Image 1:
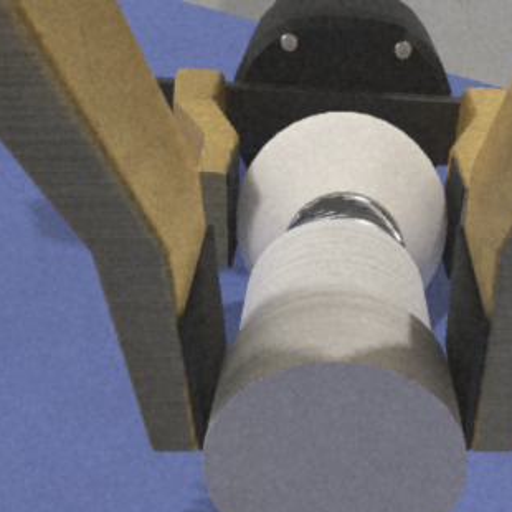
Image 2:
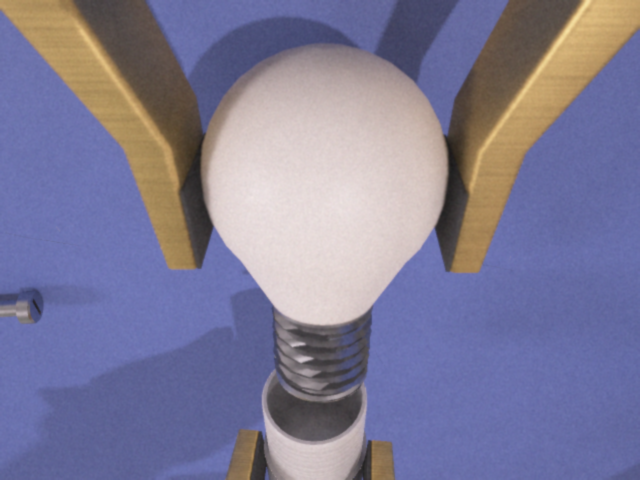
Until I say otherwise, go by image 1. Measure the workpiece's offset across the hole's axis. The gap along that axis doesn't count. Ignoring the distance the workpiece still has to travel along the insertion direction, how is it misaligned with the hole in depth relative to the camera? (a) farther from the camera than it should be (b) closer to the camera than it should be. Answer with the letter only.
a
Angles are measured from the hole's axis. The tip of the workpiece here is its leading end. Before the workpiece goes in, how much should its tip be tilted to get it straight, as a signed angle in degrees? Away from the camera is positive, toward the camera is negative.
+12°
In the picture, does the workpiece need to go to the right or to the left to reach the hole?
It needs to go to the left.
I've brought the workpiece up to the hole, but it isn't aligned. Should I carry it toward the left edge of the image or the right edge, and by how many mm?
The left edge, 1.7 mm
